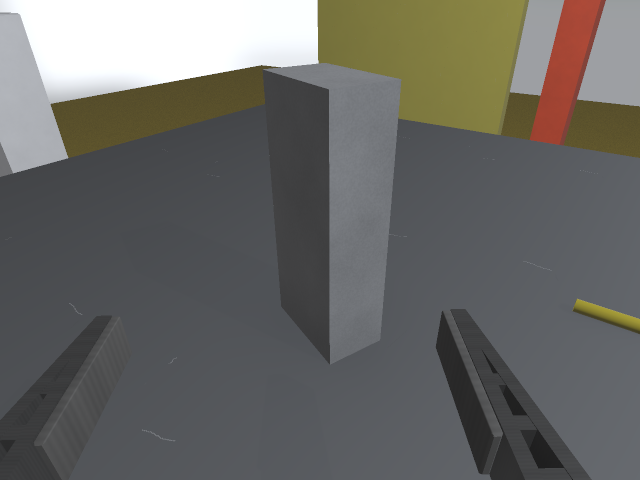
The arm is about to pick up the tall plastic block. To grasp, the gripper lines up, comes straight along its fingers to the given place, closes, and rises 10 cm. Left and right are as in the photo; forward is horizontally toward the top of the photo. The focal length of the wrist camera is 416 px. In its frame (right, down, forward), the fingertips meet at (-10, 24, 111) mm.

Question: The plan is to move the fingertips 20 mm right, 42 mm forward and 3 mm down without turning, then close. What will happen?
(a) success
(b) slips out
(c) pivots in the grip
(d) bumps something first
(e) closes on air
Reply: b
